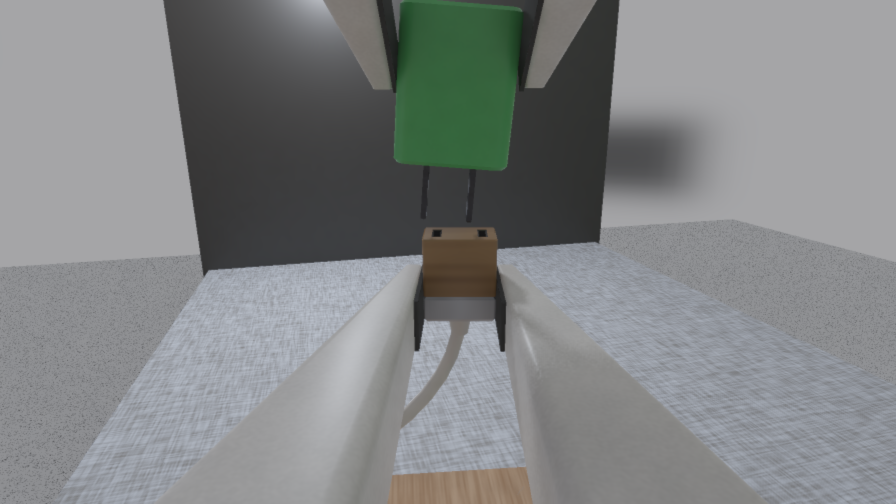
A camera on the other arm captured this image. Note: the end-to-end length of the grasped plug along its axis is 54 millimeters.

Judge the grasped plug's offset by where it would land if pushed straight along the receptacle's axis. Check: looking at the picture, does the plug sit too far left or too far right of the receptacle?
Too far left
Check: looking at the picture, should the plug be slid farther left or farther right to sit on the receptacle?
Farther right
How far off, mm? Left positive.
3.8 mm
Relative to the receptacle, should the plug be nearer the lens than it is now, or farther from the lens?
Nearer
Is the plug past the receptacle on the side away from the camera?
Yes
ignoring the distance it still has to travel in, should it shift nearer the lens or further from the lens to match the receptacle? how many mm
nearer the lens, 2.9 mm
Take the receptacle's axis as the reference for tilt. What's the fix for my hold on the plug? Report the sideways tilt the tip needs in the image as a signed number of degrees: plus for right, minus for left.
5°
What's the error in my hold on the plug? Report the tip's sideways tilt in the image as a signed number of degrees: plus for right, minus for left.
-5°
